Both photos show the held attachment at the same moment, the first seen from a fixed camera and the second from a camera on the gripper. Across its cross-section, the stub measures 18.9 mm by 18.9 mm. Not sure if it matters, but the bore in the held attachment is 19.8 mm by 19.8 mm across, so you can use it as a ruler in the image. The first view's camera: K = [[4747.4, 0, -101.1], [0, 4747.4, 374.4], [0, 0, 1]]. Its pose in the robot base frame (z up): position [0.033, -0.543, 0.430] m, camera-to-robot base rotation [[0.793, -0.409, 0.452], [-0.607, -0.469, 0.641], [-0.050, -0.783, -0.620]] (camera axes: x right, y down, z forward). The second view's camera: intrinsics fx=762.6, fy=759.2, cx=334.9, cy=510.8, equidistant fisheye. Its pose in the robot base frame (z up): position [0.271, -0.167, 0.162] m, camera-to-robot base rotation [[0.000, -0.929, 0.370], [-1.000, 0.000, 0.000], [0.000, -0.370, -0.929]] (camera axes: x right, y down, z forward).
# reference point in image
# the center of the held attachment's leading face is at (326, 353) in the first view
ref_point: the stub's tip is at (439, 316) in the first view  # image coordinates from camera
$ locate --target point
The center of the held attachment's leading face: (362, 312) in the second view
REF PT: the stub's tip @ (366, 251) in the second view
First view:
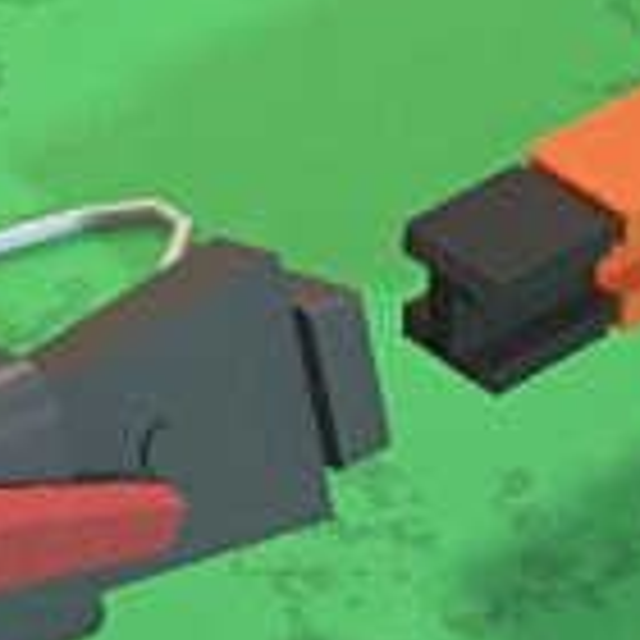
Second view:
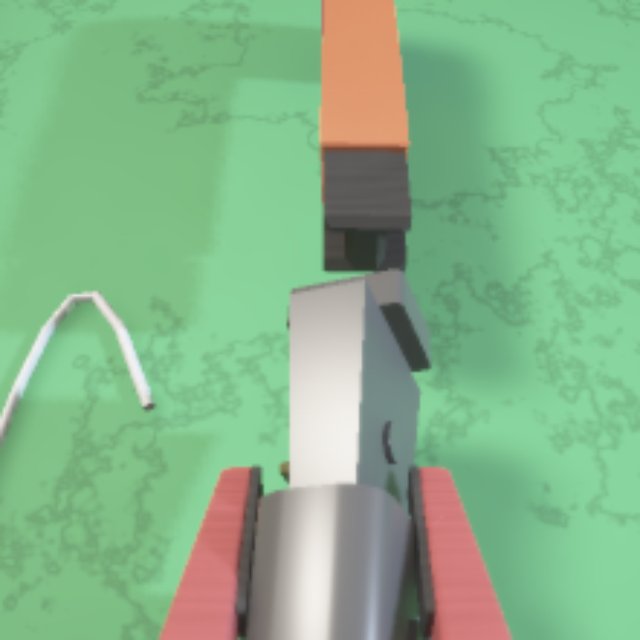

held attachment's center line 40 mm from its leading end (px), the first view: (82, 467)
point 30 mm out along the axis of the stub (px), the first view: (270, 407)
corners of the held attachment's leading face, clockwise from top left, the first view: (258, 259), (361, 289), (395, 449), (292, 415)
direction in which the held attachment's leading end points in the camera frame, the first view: [0.83, -0.37, 0.43]
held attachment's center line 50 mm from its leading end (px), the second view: (351, 545)
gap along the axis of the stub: 19 mm
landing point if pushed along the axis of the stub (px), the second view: (360, 242)
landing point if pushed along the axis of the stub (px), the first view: (433, 295)

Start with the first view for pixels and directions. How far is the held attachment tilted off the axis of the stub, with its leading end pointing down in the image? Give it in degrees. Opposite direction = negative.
3.0

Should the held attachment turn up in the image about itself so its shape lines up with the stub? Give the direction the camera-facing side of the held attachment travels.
no

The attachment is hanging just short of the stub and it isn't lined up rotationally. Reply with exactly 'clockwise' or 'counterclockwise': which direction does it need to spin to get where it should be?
clockwise

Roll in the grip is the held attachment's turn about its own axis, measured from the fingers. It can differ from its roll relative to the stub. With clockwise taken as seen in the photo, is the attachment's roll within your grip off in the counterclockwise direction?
Yes

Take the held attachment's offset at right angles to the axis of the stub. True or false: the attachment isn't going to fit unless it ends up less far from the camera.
False

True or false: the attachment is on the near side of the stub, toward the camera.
True

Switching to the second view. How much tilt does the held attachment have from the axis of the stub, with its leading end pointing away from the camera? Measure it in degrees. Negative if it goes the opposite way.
1.3
